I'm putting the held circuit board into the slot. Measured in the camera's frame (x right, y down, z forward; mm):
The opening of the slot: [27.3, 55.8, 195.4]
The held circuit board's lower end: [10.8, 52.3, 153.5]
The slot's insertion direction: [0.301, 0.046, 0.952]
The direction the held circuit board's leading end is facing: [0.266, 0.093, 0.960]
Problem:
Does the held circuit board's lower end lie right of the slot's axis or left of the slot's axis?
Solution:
left

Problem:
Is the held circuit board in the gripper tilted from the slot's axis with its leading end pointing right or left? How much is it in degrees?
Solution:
left, 2°

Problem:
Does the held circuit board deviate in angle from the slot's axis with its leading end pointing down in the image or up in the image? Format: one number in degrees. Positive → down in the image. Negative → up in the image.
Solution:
3

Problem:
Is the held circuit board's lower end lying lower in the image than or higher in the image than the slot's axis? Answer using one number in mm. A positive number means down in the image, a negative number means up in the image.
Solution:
-1
